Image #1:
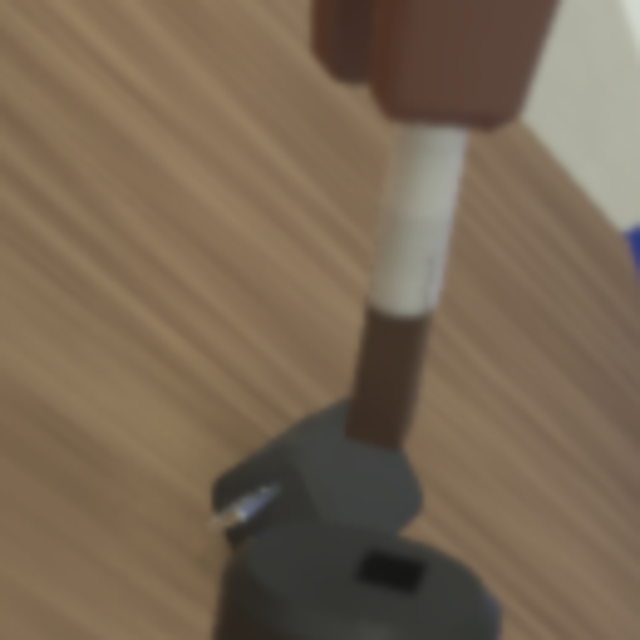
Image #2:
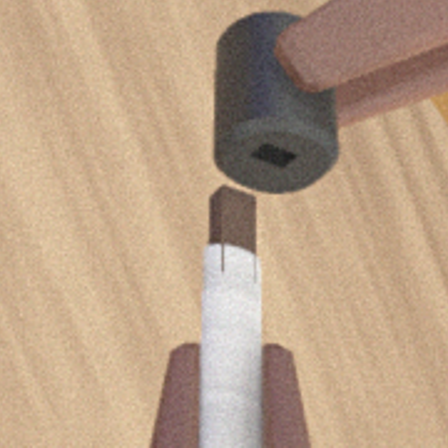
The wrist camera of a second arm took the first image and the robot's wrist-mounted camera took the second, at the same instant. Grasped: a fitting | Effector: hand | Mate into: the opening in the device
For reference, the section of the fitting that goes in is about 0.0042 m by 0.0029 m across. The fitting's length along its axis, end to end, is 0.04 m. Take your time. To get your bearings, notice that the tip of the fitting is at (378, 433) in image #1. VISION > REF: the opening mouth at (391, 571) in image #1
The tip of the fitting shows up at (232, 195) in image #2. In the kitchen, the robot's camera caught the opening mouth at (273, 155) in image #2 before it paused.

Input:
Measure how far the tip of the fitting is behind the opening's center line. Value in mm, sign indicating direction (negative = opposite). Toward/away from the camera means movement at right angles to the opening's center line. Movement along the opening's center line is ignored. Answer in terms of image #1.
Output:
+4.1

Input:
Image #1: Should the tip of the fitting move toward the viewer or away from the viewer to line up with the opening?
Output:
Toward

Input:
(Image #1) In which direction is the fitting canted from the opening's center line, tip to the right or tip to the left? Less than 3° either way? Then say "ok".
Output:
ok

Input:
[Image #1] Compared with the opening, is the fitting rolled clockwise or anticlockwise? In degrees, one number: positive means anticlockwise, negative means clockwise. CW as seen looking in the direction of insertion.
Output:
0.0

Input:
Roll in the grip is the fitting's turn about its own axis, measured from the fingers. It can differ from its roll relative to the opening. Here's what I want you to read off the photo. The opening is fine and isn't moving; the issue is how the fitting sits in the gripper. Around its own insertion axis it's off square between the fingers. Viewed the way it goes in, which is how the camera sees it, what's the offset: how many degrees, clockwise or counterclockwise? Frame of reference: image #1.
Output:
31.3 degrees clockwise

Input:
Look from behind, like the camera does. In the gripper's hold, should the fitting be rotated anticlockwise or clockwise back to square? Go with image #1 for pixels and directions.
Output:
It should be rotated anticlockwise by 31.3 degrees.

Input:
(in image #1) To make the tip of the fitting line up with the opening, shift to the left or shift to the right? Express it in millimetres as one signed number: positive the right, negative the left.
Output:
+1.8

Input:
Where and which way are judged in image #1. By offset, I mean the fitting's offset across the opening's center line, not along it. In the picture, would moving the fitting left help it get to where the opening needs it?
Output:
No
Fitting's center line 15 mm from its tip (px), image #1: (428, 142)
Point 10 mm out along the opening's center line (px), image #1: (425, 371)
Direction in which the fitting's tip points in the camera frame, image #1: [-0.16, 0.98, 0.06]
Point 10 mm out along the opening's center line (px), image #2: (275, 237)
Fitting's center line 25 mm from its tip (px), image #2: (230, 436)
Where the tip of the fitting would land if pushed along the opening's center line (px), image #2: (233, 154)
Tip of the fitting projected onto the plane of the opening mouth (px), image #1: (361, 532)
